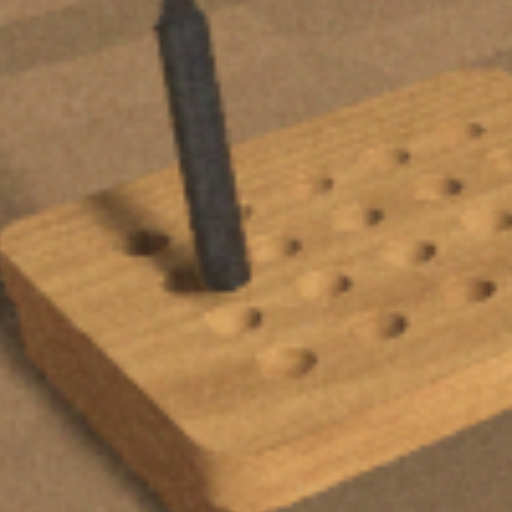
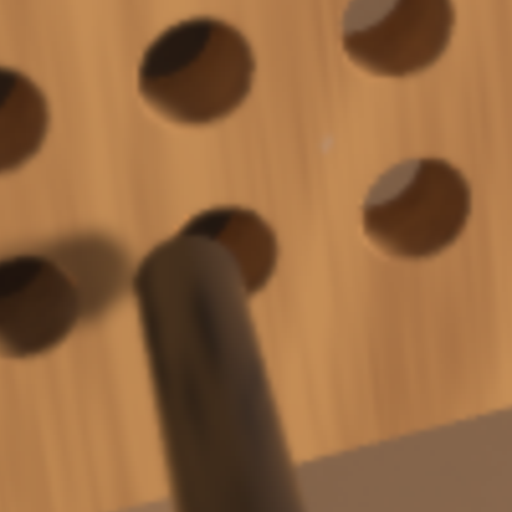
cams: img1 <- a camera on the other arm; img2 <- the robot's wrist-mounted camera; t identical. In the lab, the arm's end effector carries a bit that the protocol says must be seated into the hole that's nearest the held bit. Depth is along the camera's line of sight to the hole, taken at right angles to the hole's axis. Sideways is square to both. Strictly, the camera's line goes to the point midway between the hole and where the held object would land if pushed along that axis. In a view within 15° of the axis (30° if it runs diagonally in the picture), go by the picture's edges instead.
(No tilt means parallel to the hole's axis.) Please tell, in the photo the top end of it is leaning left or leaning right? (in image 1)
left
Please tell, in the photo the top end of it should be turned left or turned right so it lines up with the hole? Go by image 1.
right
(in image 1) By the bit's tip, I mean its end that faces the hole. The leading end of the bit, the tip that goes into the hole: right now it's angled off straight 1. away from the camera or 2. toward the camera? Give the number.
2
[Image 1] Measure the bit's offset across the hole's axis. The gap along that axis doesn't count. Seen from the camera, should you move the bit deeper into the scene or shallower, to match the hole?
Shallower
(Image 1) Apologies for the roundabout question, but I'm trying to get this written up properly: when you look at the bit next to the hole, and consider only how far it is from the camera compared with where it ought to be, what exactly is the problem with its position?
It's too far from the camera
